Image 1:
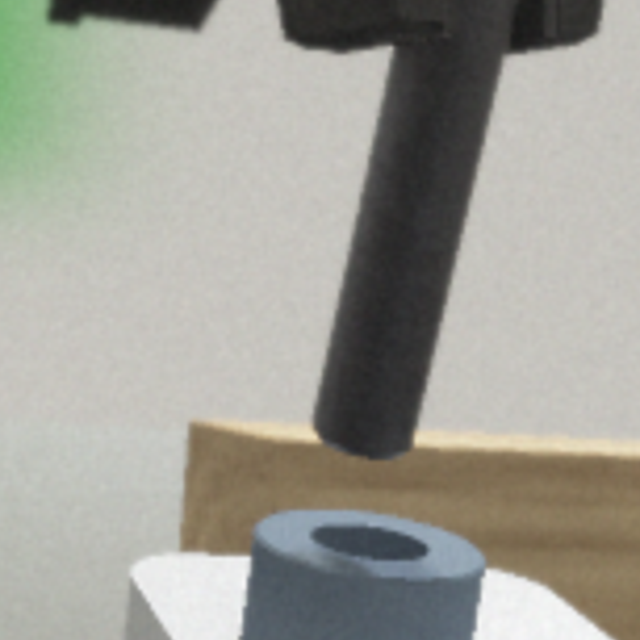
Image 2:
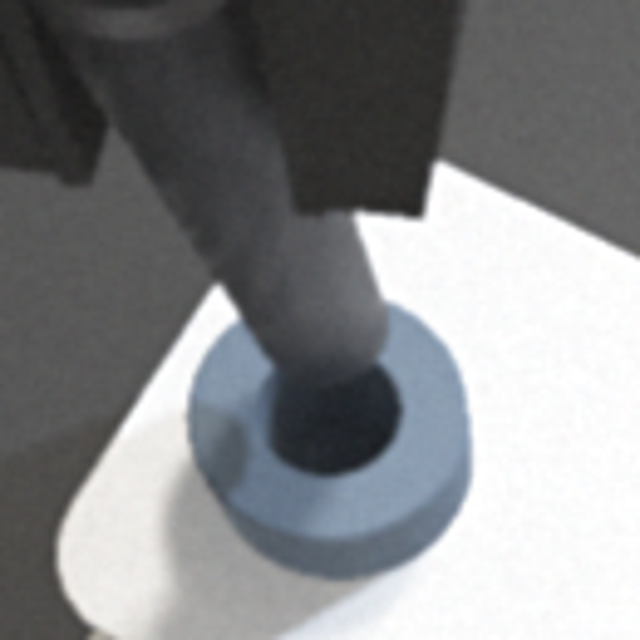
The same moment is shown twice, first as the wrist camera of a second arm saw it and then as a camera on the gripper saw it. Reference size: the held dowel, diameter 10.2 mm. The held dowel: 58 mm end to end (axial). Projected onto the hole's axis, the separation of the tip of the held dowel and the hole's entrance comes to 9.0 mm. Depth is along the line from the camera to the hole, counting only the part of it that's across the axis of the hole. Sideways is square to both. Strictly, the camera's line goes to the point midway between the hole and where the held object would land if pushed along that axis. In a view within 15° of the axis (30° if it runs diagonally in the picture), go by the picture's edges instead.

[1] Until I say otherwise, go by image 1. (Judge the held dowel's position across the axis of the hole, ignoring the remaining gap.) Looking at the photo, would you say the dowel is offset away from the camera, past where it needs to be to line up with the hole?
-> Yes

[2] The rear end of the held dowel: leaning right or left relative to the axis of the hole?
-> right

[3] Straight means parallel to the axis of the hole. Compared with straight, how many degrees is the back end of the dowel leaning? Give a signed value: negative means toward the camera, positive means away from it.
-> -5.6°

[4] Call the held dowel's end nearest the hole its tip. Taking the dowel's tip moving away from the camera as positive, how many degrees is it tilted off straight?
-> 5.6°
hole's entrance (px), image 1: [369, 542]
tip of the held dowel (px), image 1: [359, 443]
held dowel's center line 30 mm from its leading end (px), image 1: [427, 144]
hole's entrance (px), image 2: [329, 410]
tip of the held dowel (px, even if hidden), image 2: [323, 325]
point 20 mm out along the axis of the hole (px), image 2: [295, 306]
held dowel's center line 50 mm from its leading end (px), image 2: [169, 12]
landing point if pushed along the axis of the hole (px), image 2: [337, 370]
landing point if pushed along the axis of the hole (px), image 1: [347, 531]

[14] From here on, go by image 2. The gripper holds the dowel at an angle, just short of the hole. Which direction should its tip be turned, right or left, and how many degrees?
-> Left, 3.1 degrees

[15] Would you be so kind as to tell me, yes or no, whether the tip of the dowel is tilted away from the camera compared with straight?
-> Yes
